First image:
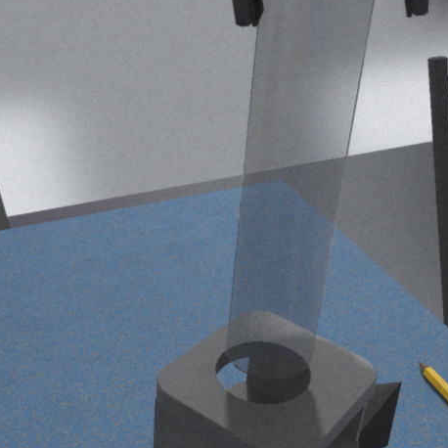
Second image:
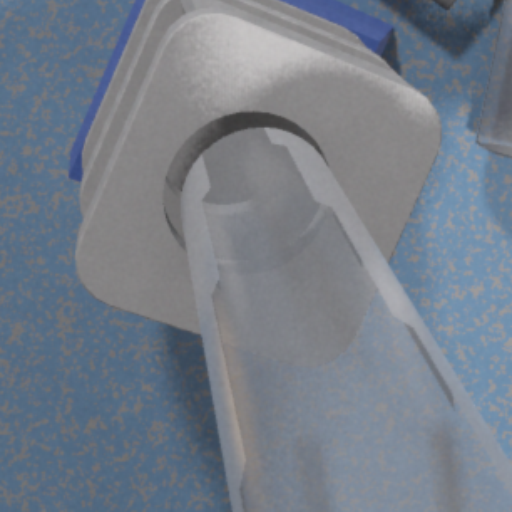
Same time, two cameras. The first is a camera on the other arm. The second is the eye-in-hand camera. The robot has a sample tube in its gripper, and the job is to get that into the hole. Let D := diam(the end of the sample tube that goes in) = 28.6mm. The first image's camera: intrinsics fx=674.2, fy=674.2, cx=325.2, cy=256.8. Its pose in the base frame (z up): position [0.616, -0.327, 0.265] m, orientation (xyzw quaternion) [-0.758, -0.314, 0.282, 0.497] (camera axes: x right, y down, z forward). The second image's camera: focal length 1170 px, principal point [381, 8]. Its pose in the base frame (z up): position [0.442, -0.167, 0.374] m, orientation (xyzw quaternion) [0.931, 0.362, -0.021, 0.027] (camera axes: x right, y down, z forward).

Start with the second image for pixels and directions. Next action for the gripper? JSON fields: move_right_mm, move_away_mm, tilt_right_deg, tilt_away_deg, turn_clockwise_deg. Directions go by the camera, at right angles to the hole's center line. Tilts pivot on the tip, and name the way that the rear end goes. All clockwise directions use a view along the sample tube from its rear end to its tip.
{"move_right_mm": -1.1, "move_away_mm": 0.4, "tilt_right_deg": 0, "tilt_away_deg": 0, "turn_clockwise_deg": 0}
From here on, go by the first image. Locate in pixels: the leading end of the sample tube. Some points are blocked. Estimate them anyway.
[269, 353]
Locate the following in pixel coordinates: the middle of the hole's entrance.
[263, 370]
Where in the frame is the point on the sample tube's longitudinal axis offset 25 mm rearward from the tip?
[277, 290]
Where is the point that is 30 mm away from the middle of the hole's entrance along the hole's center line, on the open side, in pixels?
[273, 296]
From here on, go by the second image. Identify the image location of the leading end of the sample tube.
[258, 201]
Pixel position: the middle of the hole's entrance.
[248, 193]
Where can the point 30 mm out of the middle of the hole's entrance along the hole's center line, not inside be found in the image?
[270, 250]
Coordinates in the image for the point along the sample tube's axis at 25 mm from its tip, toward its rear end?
[276, 249]
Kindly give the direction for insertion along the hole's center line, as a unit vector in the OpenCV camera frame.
[-0.23, -0.16, 0.96]
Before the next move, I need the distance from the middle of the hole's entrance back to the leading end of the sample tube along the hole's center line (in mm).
7.1 mm
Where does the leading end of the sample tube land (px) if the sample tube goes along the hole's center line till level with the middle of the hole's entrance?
[253, 189]
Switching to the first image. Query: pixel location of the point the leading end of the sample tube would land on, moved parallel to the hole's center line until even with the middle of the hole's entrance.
[266, 370]
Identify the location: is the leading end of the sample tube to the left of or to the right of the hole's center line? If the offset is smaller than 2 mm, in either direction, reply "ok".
ok
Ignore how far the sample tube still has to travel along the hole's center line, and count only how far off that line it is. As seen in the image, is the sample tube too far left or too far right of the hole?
Too far right
